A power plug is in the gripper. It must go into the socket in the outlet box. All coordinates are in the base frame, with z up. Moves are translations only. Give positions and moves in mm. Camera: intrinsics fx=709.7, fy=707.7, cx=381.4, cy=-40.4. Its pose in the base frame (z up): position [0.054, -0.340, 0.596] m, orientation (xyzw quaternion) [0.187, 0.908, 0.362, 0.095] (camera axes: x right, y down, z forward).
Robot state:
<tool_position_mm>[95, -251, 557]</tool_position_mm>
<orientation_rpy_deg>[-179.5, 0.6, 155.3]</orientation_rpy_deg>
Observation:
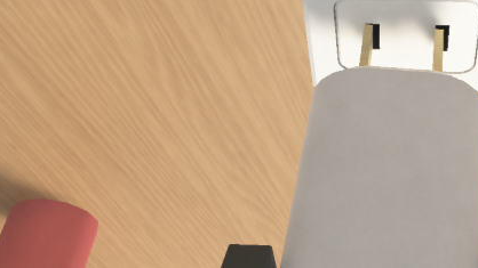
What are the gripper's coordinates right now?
[95, -251, 557]

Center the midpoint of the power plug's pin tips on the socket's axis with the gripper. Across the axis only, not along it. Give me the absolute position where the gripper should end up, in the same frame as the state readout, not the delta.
[95, -250, 557]

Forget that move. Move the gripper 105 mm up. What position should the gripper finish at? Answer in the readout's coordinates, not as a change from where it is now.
[95, -251, 662]
